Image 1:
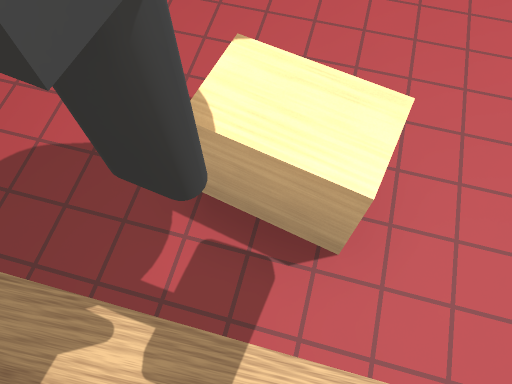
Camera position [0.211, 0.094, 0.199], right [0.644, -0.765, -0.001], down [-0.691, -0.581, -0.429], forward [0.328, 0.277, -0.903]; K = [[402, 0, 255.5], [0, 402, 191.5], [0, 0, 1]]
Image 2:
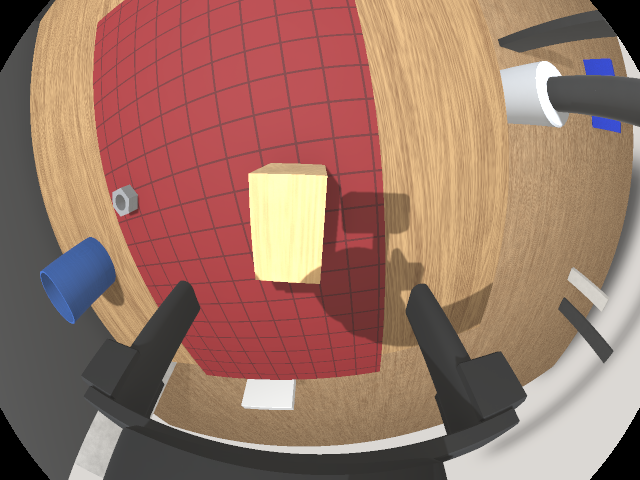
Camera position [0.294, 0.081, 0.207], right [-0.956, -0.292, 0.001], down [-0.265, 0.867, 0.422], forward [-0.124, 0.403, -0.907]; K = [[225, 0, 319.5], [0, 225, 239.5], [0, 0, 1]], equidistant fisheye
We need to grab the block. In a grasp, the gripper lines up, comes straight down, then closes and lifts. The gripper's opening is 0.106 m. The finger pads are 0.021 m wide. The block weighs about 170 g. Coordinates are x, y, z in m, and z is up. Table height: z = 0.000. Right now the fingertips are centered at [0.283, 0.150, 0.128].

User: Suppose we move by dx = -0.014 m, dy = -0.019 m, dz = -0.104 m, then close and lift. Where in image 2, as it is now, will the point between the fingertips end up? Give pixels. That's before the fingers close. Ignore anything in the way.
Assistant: [330, 207]

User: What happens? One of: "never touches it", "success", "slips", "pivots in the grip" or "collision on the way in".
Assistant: collision on the way in
